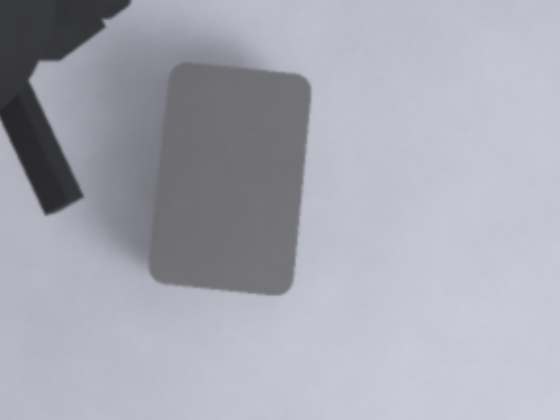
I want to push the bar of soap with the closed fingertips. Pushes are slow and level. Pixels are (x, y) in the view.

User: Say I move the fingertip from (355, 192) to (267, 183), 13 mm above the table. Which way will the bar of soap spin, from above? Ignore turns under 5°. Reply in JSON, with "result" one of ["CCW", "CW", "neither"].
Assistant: {"result": "neither"}
